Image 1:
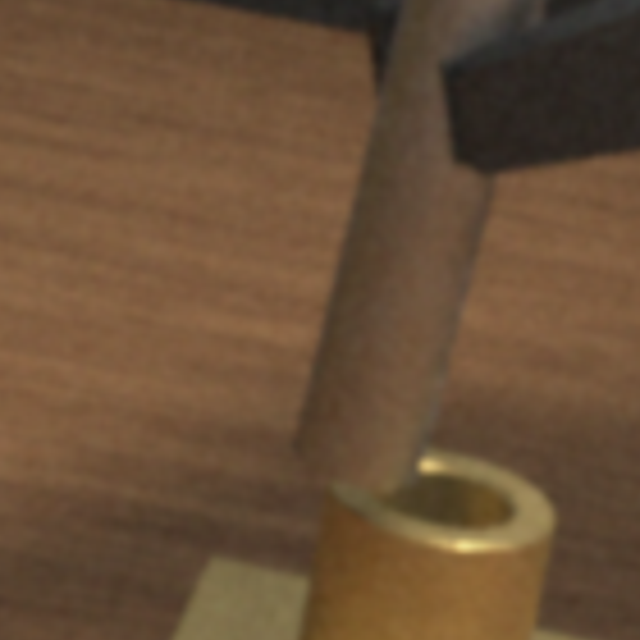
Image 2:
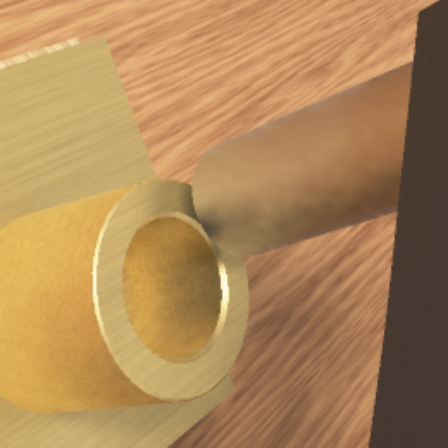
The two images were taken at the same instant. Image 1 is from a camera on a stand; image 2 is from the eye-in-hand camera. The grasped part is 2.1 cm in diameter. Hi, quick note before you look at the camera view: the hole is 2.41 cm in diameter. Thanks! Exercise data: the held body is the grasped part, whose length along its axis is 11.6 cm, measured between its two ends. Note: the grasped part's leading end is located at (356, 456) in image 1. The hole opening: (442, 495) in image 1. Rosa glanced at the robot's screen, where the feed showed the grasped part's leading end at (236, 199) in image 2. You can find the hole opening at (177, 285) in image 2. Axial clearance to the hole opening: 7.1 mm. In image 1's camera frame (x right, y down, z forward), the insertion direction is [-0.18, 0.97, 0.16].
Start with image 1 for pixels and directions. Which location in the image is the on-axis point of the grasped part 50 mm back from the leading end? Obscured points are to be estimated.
(429, 172)
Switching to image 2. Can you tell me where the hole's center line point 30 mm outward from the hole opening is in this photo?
(309, 260)
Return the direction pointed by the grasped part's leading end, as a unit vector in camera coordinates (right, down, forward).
[-0.66, 0.38, 0.65]
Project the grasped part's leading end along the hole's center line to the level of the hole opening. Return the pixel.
(208, 205)
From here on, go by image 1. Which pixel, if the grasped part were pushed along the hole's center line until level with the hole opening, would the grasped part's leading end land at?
(348, 497)
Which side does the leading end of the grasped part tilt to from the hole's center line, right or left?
left
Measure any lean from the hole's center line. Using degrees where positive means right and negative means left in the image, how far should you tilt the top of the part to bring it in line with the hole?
-3°
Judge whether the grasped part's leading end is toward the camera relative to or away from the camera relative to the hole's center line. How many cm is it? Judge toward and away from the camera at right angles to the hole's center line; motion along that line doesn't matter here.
toward, 0.87 cm
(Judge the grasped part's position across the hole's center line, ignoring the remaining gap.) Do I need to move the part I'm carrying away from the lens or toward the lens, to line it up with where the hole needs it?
I need to move it away from the lens.
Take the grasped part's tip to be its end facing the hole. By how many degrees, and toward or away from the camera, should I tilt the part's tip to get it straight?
5 degrees, toward the camera.
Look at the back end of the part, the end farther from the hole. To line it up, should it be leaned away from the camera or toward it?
Away
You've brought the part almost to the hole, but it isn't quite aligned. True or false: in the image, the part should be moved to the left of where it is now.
False
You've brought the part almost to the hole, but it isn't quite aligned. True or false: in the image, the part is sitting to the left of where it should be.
True
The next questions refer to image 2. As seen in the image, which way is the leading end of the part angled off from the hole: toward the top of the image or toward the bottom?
bottom
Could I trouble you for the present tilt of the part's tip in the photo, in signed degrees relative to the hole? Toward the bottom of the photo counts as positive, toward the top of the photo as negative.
+4°
